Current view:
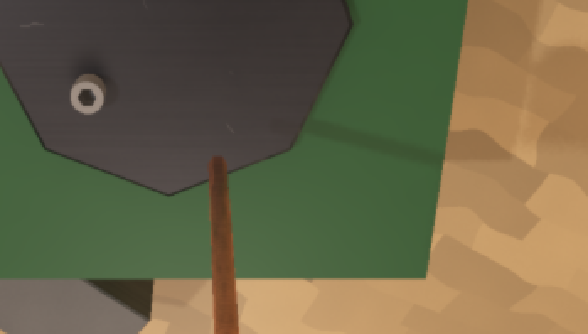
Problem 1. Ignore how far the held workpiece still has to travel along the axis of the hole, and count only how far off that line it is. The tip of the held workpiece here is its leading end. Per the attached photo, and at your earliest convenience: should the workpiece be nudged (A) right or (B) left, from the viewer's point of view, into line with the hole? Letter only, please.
B

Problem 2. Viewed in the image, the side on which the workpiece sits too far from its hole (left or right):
Right

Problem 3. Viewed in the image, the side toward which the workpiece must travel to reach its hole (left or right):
Left

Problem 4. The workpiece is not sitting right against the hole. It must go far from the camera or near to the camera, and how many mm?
Near to the camera, by 1.6 mm.

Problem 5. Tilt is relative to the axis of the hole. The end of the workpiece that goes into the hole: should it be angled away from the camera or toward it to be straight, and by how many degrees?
Away from the camera, 4°
